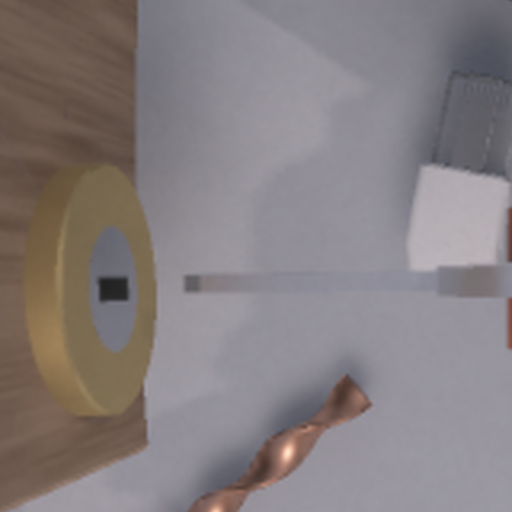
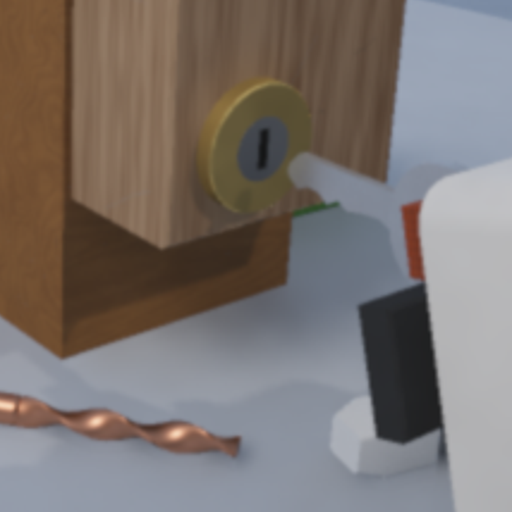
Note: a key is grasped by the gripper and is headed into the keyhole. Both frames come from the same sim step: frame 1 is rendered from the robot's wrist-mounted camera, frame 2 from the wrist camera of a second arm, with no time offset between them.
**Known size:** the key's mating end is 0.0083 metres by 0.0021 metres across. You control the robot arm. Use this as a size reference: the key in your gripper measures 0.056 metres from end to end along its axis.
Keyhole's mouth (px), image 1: (113, 289)
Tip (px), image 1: (187, 283)
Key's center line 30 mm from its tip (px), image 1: (445, 279)
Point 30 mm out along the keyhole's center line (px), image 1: (366, 279)
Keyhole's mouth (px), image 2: (263, 149)
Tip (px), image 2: (292, 168)
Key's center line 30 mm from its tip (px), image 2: (398, 213)
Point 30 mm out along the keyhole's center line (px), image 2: (366, 194)
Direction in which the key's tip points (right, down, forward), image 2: [-0.64, -0.30, 0.70]
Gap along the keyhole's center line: 8.7 mm
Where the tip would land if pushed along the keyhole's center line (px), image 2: (264, 155)
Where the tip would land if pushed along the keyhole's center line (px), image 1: (118, 285)
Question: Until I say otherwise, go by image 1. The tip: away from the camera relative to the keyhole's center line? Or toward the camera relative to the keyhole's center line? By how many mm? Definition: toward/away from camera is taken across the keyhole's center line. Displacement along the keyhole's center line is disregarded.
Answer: Away, 1.5 mm
